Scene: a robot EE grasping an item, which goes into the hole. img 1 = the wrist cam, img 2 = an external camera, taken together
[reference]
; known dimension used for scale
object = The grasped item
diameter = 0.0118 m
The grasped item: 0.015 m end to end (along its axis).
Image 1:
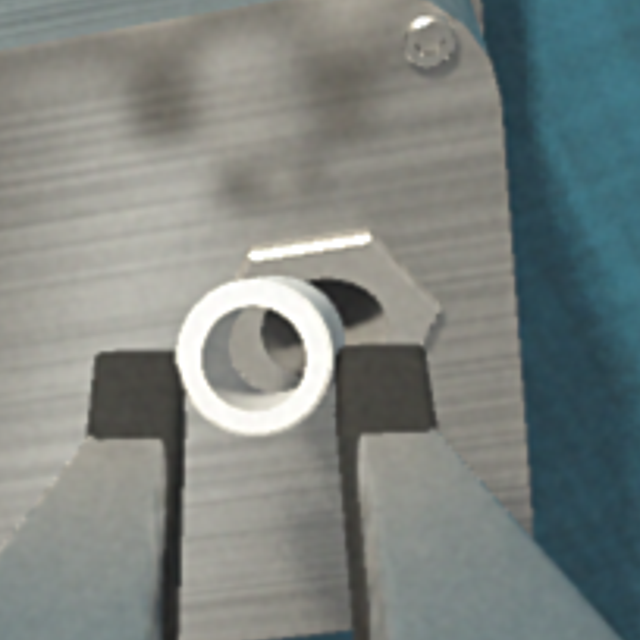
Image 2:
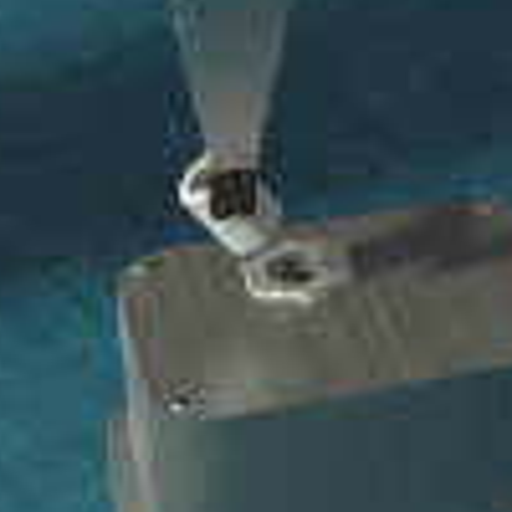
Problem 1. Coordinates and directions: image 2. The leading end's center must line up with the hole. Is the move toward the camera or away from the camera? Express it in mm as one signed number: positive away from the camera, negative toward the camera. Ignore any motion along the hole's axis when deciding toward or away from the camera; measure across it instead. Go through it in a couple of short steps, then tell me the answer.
Image 2: leading end at (255, 227), hole at (298, 267)
Image 1: leading end at (276, 345), hole at (324, 330)
Let g be the gap along the axis, d the offset away from image 2's camera, and s the offset to the right in image 2
s ≈ -7.1 mm
In image 2 it looks 7.8 mm out along the axis: 0.87 g + 0.49 d = 7.8
In image 1 it looks -4.2 mm across the axis (right is positive): 1.0 d - 0.07 s = -4.2
Solving: g = 11.6 mm, d = -4.7 mm
Answer: 4.7
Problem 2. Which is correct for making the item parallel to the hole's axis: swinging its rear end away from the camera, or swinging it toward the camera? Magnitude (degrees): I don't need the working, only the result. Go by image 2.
Away, 8 degrees
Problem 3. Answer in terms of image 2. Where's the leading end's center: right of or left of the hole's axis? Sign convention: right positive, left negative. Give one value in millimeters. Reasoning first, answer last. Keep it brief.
Leading end at (255, 227), hole at (298, 267)
Gap along the axis ≈ 11.6 mm
Pushed straight in, it lands at (260, 284)
Its miss has a component of 39.3 px left
Scale that way ≈ 5.53 px/mm
Offset = 39.3 / 5.53 = 7.1 mm
Answer: -7.1
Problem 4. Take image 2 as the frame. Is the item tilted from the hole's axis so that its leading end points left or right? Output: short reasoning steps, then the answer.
Leading end at (255, 227)
10 mm back along its center line: (221, 192)
If it were straight, that would be at (251, 177)
The difference has a component of 30.6 px left
At about 5.62 px/mm, that's 30.6 / 5.62 = 5.4 mm
Its rear end leans asin(5.4 / 10) = 33° that way, so its leading end points right
Answer: Right
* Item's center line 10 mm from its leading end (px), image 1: (261, 354)
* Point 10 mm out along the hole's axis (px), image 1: (330, 397)
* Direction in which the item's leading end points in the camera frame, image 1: [0.17, -0.08, 0.98]
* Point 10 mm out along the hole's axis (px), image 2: (294, 218)
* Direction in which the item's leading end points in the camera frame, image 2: [0.56, 0.72, 0.42]
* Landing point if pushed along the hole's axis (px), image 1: (273, 269)
